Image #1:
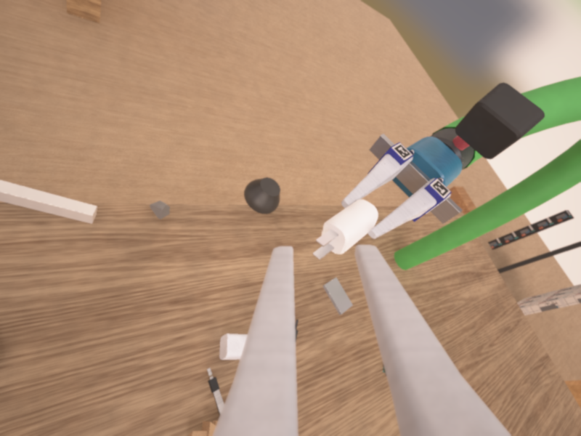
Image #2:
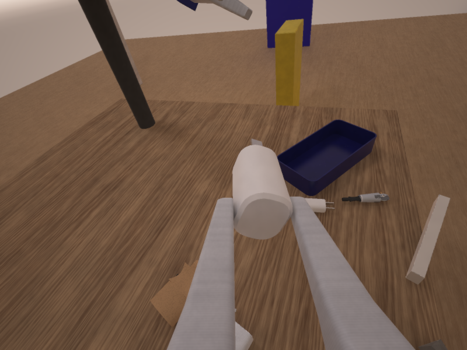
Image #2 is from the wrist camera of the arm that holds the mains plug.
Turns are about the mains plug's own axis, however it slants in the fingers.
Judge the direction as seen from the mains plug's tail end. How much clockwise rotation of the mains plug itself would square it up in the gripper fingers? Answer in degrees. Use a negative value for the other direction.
-20

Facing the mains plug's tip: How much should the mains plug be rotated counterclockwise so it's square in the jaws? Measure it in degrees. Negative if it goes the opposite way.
-20

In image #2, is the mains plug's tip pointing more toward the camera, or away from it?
away

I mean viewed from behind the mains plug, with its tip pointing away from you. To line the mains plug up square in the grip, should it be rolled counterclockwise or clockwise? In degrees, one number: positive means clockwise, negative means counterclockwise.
-20

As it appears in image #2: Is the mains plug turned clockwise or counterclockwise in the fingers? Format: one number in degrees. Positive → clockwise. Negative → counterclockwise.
20
